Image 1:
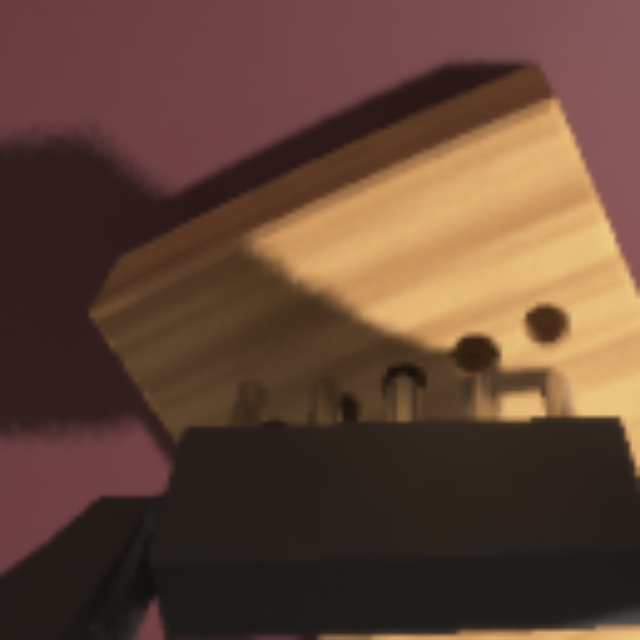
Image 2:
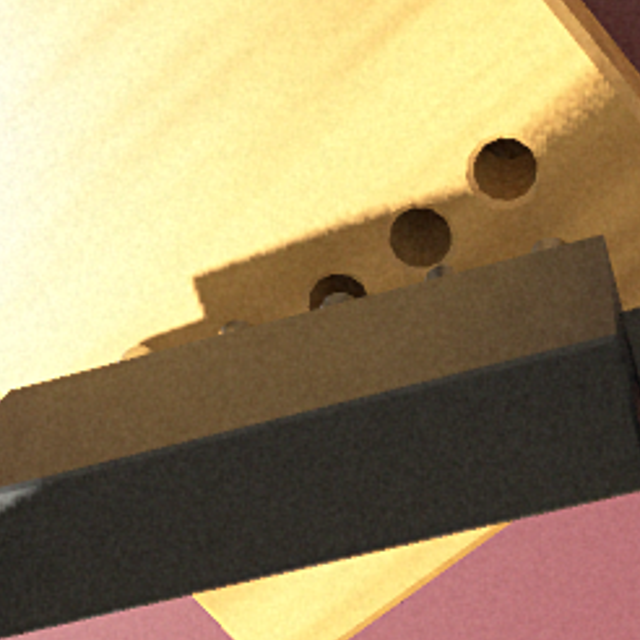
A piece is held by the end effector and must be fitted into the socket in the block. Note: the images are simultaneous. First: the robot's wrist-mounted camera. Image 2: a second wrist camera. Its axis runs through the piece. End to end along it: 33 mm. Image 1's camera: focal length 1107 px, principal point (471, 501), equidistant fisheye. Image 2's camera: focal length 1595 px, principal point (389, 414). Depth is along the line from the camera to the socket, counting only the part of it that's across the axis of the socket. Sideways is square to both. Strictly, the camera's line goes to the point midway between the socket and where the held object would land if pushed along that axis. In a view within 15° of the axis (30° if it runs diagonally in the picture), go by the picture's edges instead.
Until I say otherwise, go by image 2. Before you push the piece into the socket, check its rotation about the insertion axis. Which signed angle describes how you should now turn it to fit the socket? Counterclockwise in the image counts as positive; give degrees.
+24.0°
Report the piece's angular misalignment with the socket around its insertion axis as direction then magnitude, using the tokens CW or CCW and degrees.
CW 24.0
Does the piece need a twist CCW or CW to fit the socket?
It needs a 24.0° twist CCW.
